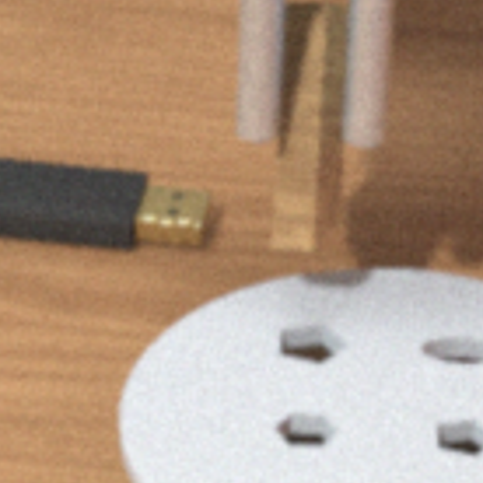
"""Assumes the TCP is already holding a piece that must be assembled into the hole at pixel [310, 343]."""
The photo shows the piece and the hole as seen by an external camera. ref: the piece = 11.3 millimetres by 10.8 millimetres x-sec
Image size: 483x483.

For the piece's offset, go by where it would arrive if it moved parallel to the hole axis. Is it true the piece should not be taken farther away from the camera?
Yes

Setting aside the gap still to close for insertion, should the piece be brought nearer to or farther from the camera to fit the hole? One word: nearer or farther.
nearer

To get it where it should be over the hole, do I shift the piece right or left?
right

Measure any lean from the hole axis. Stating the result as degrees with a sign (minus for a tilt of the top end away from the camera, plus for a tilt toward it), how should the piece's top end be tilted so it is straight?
+33°

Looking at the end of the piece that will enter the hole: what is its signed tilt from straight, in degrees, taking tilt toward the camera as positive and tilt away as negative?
33°
